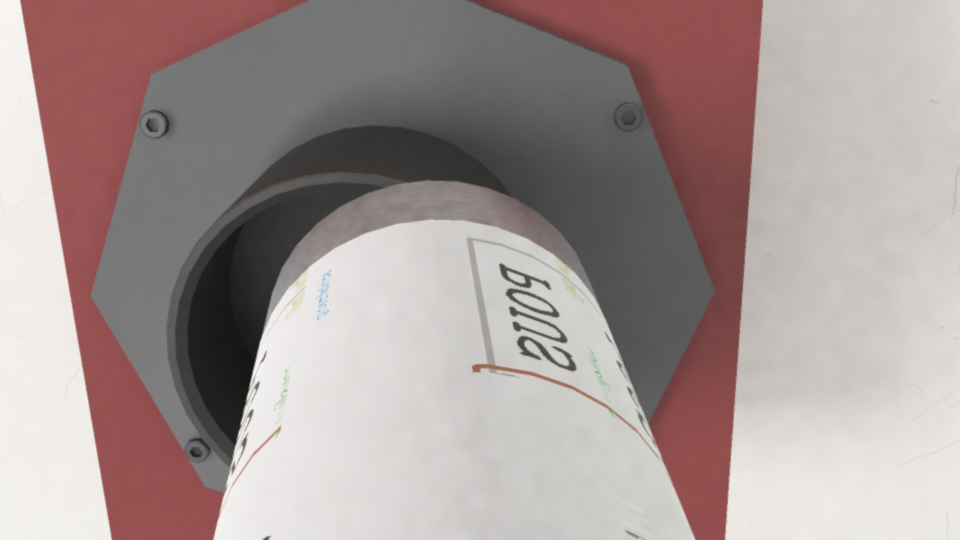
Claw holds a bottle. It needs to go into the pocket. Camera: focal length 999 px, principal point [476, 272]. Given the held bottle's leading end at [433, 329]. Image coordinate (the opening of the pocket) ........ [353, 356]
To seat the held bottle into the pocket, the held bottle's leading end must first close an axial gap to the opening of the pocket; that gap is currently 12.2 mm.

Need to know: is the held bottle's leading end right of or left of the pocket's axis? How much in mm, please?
Right, 14.1 mm
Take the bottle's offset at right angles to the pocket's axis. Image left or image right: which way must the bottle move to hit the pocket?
Image left
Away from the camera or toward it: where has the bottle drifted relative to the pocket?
Toward it
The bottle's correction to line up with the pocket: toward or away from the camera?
Away
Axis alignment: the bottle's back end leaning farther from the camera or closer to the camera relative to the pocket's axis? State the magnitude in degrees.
Farther, 3.9°
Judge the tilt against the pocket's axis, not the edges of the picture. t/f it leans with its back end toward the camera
false
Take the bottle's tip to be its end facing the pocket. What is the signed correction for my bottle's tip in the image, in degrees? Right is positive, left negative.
8.2°
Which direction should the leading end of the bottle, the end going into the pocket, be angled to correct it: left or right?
right
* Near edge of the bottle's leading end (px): [478, 192]
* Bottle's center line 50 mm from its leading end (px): [445, 488]
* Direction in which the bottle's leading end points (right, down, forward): [-0.08, -0.43, 0.90]
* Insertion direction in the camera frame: [0.04, -0.33, 0.94]
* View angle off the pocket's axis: 26.1°
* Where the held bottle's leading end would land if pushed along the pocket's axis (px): [438, 306]
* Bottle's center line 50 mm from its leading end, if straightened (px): [406, 459]
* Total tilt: 9.0°
